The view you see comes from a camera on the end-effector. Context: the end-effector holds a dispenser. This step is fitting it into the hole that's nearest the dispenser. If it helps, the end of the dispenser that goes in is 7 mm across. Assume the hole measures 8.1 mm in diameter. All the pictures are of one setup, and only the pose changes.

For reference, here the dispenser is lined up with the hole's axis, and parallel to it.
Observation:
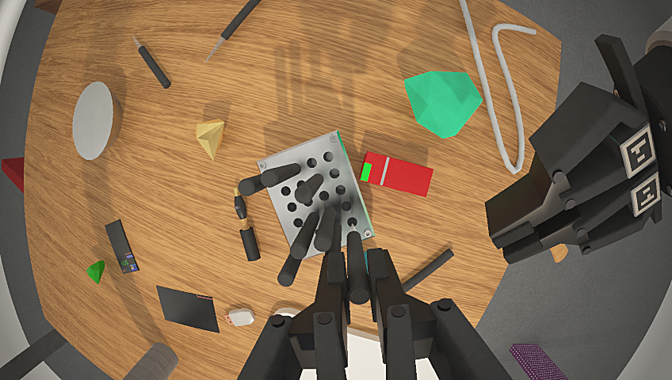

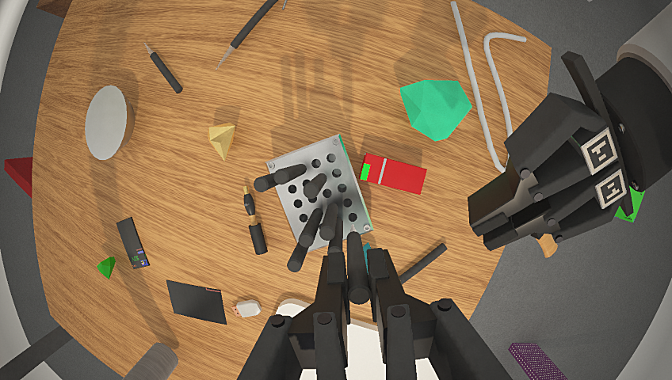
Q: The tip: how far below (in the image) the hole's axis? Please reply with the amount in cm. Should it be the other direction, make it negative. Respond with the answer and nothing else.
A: -0.10
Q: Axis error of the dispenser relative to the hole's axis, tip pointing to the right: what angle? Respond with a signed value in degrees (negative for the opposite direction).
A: 0
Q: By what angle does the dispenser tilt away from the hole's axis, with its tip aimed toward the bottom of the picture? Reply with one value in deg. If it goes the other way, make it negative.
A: 0
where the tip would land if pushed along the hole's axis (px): [351, 216]

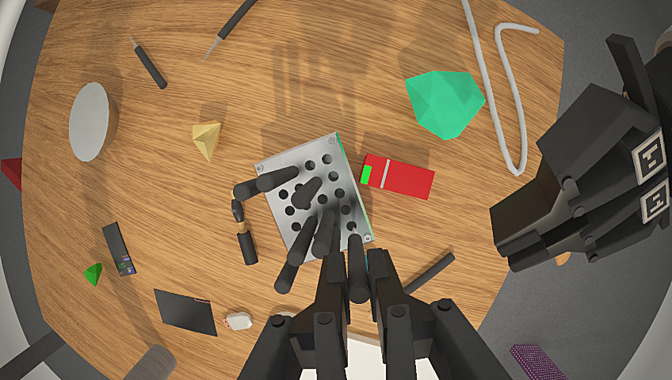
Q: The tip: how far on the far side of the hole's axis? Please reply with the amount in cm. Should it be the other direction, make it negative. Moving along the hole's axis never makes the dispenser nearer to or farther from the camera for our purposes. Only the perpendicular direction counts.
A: 0.12
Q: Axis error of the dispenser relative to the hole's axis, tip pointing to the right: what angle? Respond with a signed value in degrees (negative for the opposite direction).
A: 0
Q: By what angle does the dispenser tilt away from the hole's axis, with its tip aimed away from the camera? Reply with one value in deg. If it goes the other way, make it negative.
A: 2
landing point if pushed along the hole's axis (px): [353, 227]

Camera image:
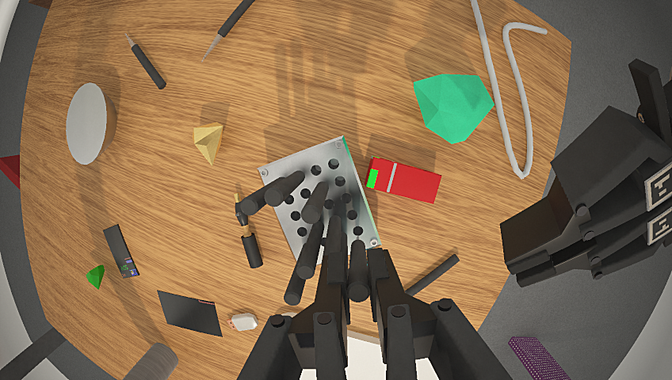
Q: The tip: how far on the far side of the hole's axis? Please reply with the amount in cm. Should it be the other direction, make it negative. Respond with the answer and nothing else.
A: 0.41
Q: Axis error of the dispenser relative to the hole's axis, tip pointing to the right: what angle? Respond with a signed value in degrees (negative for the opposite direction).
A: 2
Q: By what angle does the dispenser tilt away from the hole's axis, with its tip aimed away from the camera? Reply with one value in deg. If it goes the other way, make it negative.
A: 9
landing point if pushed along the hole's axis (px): [357, 236]

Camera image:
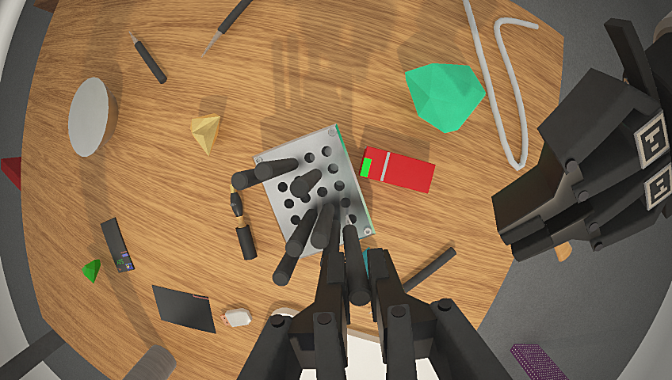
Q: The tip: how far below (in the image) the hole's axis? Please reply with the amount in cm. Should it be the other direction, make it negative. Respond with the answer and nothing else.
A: -0.30
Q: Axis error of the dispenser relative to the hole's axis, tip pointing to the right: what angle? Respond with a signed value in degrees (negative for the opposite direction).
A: -3
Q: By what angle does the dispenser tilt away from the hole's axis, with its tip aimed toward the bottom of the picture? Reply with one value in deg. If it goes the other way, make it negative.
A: -5
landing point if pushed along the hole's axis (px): [347, 215]

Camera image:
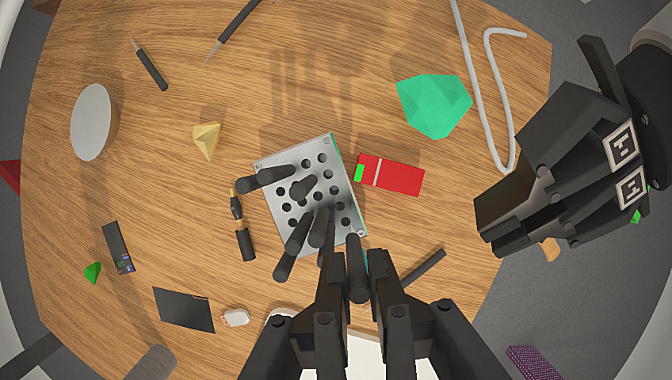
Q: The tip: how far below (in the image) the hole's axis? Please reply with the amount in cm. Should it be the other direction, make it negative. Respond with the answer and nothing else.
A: 0.08
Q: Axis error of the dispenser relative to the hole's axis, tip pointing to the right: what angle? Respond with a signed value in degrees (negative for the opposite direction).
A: 1
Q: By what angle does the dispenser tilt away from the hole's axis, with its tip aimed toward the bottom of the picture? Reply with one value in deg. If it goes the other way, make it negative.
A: 0
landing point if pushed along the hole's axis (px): [350, 222]

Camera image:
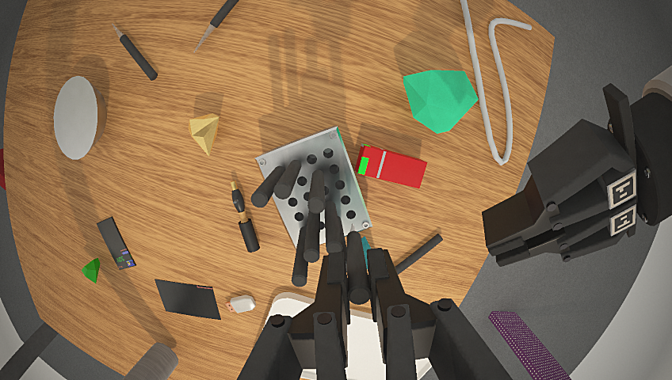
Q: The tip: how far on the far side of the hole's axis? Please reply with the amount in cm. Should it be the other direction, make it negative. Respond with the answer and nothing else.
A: 0.05
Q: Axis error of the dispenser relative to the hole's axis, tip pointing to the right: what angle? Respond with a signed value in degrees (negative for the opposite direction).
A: 3
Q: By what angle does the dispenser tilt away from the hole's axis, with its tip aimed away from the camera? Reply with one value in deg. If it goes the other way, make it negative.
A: 8
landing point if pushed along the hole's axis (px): [349, 215]

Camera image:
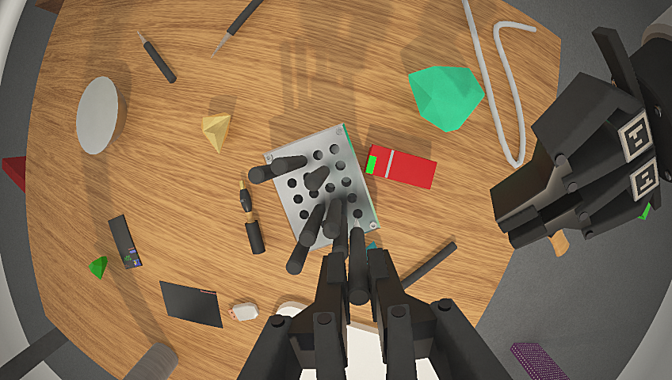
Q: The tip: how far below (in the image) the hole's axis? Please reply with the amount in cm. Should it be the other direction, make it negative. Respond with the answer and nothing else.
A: 0.15
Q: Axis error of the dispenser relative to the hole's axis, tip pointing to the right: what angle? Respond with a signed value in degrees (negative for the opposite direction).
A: 2
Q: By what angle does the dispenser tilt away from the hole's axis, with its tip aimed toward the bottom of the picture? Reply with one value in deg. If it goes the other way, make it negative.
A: -3
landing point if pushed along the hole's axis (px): [355, 215]
